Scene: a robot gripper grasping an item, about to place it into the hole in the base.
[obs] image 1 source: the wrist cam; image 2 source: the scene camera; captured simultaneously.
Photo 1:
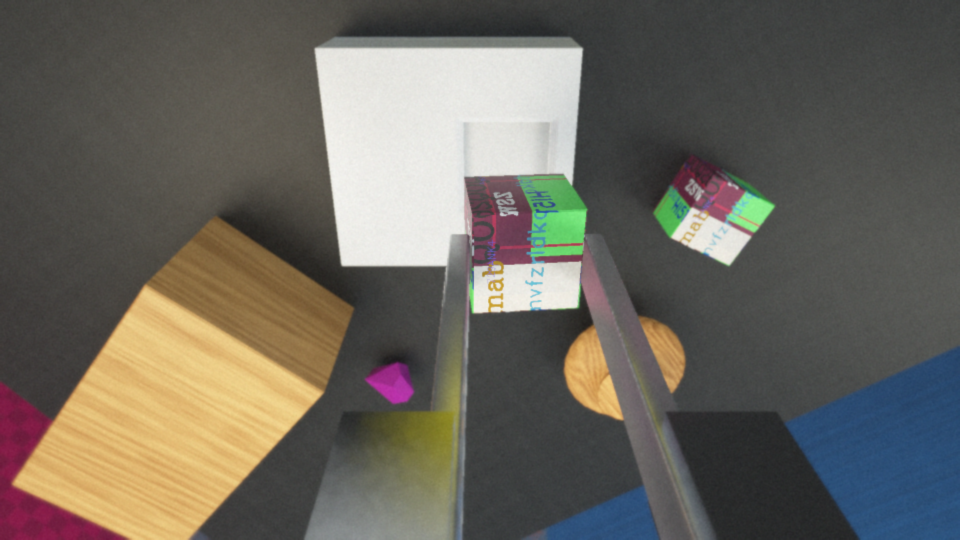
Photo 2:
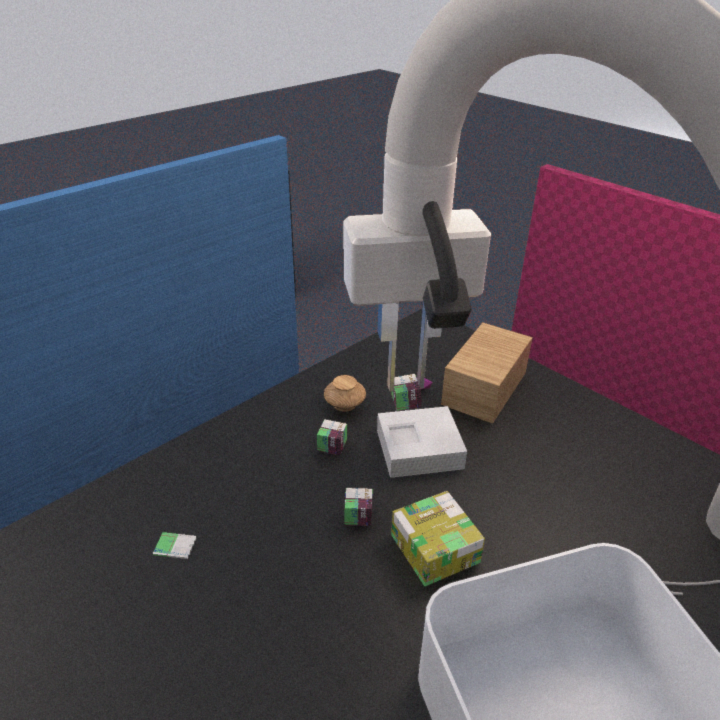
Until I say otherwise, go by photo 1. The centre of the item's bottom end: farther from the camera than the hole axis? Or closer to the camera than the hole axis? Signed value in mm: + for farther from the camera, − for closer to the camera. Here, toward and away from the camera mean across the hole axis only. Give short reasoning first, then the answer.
Photo 1: leading end at (512, 220), hole at (506, 166)
Photo 2: leading end at (406, 401), hole at (404, 433)
Let g be the gap along the axis, d the offset away from photo 1's camera, and s the offset to the right in photo 1
s ≈ -0.2 mm
In photo 1 it looks 13.9 mm out along the axis: 0.31 g + 0.95 d = 13.9
In photo 2 it looks 31.6 mm out along the axis: 0.74 g + 0.61 d - 0.27 s = 31.6
Solving: g = 41.8 mm, d = 1.0 mm
Answer: 1.0
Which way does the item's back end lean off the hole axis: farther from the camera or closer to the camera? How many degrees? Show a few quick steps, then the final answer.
If it were straight, the item would be seen about 23° from end-on
It's seen about 25° from end-on
Its back end leans 25 - 23 = 2° farther from the camera, so its leading end points closer to the camera
Answer: farther, 2°
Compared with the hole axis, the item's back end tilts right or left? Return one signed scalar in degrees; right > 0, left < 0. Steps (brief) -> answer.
Leading end at (512, 220)
20 mm back along its center line: (525, 255)
If it were straight, that would be at (516, 255)
The difference has a component of 8.5 px right
At about 4.36 px/mm, that's 8.5 / 4.36 = 1.9 mm
Its back end leans asin(1.9 / 20) = 5° that way, so its leading end points left
Answer: 5
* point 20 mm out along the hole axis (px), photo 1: (509, 188)
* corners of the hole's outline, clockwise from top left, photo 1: (462, 123), (552, 123), (547, 207), (463, 207)
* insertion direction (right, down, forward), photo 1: [0.00, -0.47, 0.88]
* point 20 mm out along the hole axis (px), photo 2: (405, 418)
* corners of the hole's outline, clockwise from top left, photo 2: (388, 426), (414, 423), (420, 441), (394, 443)
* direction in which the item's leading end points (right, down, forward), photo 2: [0.09, 0.80, 0.59]
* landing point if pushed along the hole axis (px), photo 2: (404, 432)
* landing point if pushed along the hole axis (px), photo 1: (506, 169)
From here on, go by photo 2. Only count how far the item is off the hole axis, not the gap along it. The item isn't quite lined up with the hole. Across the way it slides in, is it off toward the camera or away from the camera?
away
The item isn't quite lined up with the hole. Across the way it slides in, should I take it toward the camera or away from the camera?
toward
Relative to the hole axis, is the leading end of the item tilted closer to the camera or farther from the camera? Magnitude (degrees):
farther, 1°
